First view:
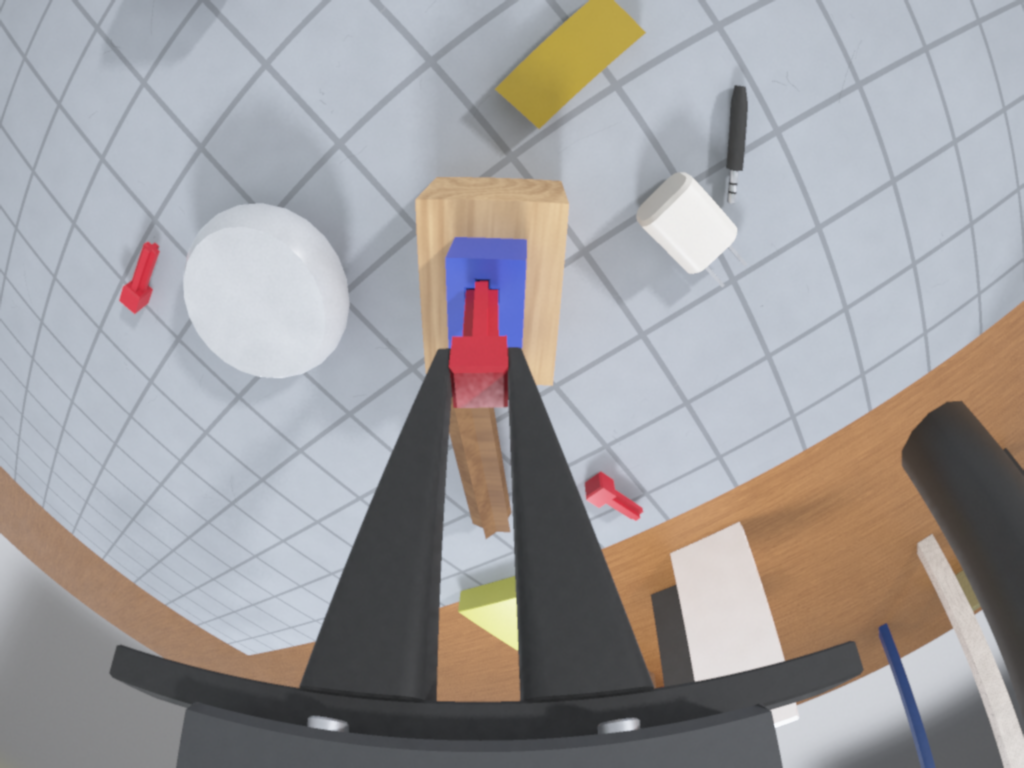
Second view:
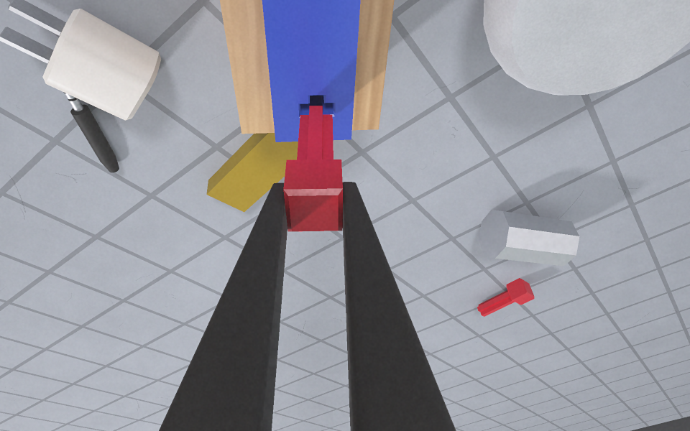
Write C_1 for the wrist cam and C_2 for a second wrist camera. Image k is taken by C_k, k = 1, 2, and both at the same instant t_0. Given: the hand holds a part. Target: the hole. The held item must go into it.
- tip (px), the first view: [482, 294]
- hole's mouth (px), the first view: [481, 295]
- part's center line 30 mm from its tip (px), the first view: [480, 362]
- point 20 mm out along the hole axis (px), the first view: [474, 328]
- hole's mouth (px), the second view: [317, 110]
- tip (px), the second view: [316, 119]
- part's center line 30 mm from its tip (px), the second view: [314, 186]
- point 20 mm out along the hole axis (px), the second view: [321, 158]
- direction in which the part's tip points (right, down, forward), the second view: [-0.03, -0.68, 0.74]
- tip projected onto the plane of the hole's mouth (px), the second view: [316, 114]
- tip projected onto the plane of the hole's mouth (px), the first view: [482, 290]
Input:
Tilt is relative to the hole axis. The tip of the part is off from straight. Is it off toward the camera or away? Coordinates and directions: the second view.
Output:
away
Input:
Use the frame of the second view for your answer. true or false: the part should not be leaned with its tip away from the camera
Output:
true
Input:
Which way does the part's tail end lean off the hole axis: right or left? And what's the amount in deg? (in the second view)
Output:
left, 4°
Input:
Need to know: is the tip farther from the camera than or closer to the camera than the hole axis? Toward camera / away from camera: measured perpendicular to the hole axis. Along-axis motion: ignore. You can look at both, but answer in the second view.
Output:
farther
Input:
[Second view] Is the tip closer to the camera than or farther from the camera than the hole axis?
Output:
farther
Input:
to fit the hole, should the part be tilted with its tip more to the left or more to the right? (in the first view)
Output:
right
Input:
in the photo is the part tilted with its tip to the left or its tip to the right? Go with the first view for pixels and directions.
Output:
left
